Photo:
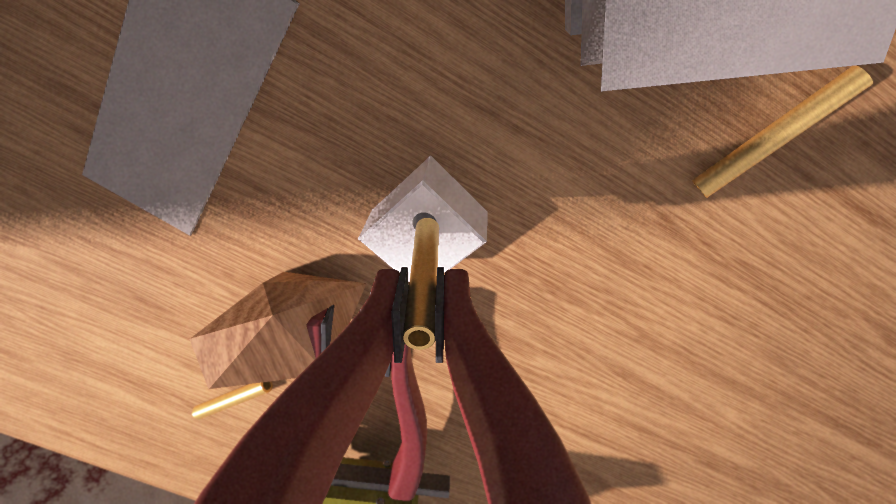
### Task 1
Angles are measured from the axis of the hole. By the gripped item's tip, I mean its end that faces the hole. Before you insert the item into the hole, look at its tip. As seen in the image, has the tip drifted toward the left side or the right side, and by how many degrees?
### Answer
The left side, 5 degrees
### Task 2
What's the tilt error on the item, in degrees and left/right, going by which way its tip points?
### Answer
5° left
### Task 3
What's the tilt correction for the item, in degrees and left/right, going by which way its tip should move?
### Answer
5° right
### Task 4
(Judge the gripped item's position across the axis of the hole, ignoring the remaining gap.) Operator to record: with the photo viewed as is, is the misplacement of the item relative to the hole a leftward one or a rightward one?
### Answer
Rightward
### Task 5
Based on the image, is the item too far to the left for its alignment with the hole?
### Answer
No
